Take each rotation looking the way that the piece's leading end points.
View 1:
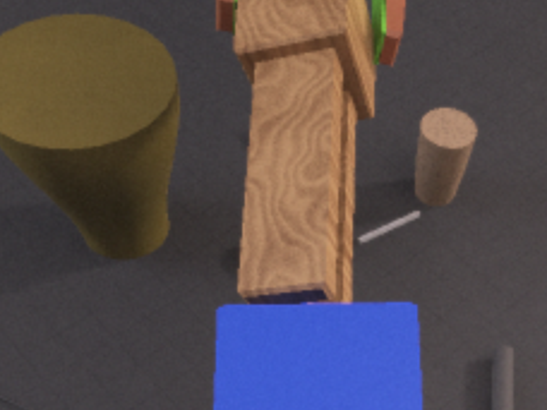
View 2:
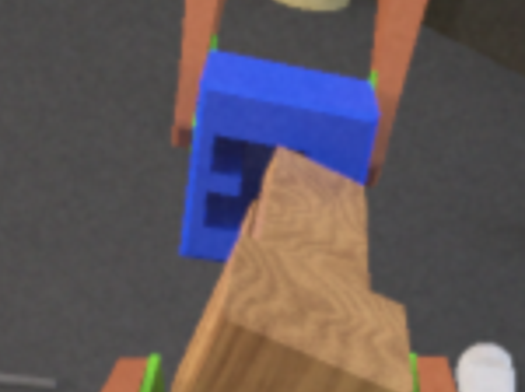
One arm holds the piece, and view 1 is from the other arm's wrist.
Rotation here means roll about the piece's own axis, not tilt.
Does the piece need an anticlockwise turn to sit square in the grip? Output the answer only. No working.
yes
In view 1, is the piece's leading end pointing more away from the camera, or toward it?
toward
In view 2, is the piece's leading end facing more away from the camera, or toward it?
away
